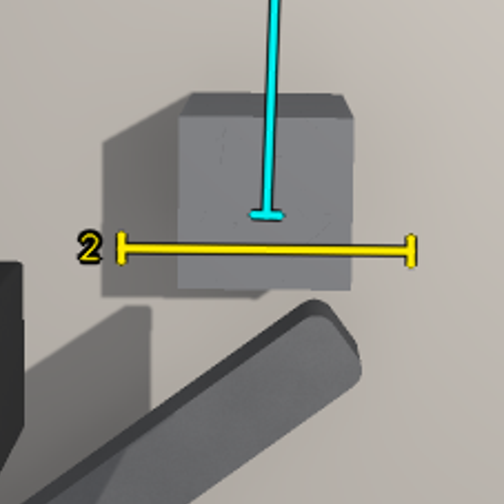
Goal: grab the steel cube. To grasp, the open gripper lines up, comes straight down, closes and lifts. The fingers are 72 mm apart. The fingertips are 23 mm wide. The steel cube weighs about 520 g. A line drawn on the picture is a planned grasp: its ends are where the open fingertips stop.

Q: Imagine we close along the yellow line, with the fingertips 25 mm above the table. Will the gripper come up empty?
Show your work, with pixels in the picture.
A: Open fingertips: [121, 248] and [411, 251]
Way in: clear.
The fingers overlap it by 15 mm from their tips.
Width at the pads: 40 mm
Once gripped, the pads press on it head-on.
Weight: about 520 g
Center of mass: [266, 183], 15 mm horizontally from the middle of where it's gripped
The pads can hold that.
Answer: No.
